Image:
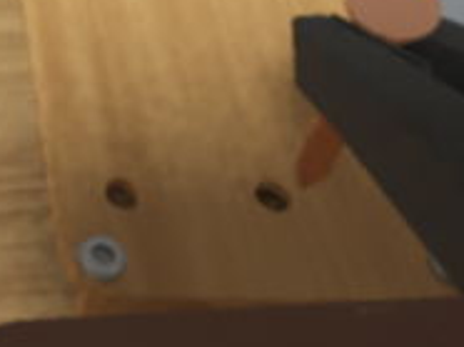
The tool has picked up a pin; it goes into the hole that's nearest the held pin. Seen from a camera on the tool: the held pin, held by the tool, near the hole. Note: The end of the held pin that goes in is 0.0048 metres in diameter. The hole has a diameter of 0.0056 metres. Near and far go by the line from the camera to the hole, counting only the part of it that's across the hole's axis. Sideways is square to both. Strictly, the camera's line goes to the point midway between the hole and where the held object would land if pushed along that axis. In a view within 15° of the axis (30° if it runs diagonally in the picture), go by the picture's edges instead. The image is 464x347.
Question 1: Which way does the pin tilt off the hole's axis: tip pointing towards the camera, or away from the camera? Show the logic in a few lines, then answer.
If it were straight, the pin would be seen about 40° from end-on
It's seen about 29° from end-on
Its back end leans 40 - 29 = 11° towards the camera, so its tip points away from the camera
So: away
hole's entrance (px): (272, 196)
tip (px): (303, 187)
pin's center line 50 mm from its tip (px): (391, 3)
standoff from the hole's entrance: 4.9 mm
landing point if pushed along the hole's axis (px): (294, 205)
